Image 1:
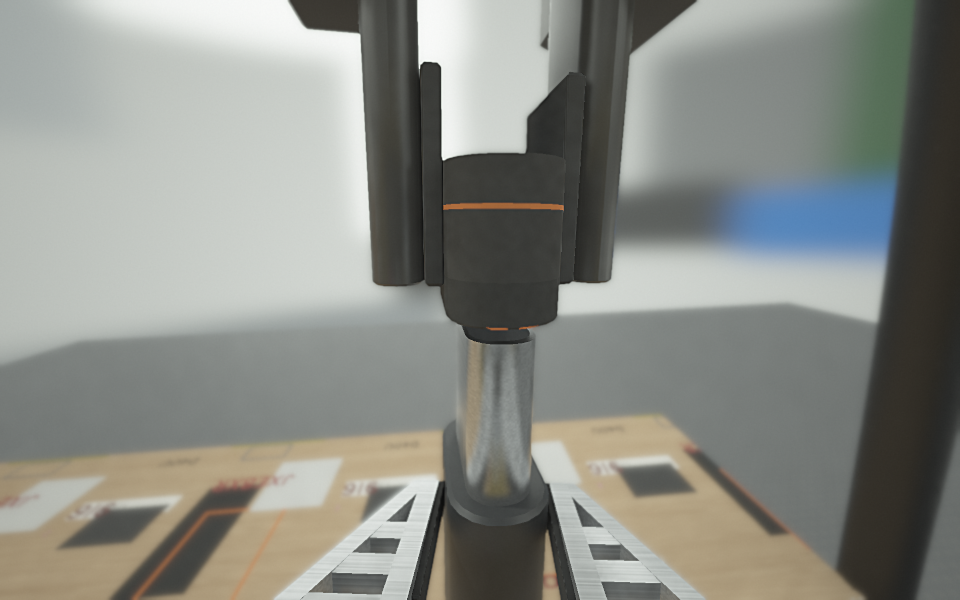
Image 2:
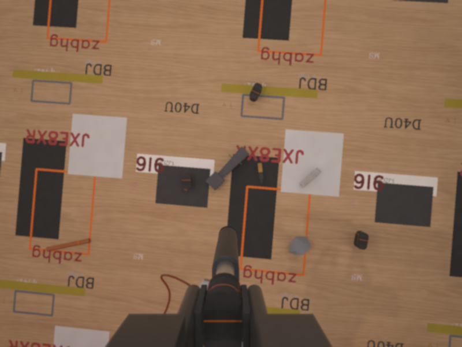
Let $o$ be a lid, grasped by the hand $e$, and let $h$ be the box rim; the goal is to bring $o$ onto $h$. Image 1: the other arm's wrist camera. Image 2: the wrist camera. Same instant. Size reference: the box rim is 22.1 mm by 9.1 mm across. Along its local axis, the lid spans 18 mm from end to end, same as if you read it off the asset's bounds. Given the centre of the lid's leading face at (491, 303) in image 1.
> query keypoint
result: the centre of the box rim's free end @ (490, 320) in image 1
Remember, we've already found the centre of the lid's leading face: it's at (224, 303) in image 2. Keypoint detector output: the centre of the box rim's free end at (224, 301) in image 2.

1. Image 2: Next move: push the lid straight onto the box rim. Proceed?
Yes. It's lined up and straight, so slide it straight on.
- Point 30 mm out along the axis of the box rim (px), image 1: (493, 96)
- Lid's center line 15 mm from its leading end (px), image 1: (492, 196)
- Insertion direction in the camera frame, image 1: [-0.01, 0.98, 0.21]
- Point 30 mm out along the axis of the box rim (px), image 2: (222, 340)
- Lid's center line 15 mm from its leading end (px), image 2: (223, 321)
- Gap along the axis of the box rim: 2.5 mm
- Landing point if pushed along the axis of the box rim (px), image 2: (224, 301)
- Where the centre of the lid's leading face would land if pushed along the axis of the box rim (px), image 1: (490, 320)
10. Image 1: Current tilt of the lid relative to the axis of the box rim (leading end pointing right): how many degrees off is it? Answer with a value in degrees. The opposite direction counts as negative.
0.2
